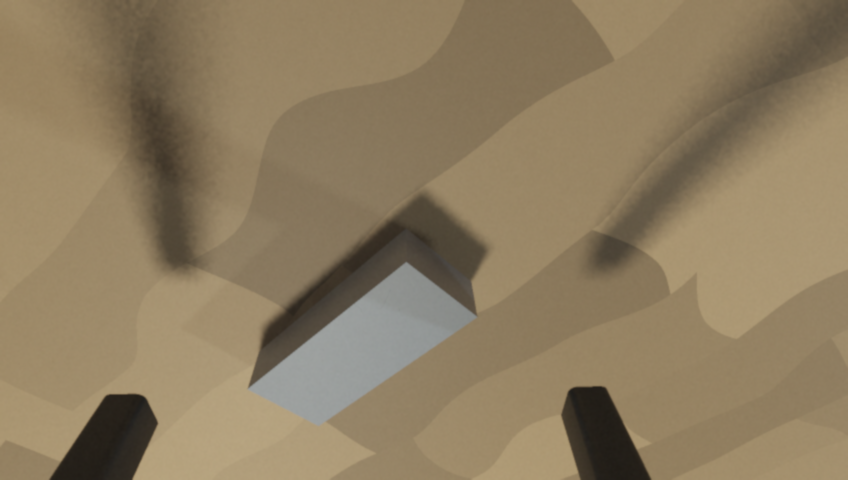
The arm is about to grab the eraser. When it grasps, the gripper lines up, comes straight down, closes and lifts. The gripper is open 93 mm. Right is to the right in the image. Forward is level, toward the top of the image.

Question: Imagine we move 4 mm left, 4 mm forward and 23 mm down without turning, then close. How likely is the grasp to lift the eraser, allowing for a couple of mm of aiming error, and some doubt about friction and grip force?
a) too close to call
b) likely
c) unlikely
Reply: b

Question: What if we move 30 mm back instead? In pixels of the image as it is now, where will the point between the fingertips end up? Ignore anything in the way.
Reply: [370, 477]

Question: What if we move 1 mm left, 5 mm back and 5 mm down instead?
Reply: [361, 403]

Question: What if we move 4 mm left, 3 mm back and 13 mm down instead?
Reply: [349, 372]
